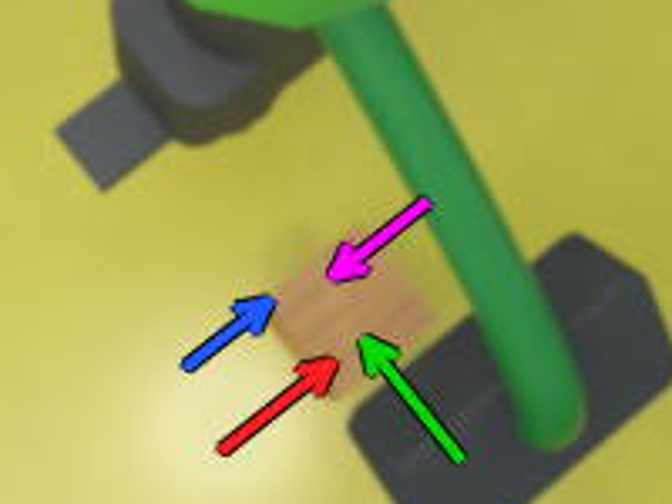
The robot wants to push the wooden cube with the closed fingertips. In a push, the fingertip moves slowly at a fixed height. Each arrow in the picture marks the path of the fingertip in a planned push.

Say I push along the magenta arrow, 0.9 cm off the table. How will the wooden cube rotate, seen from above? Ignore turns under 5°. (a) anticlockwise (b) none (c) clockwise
a
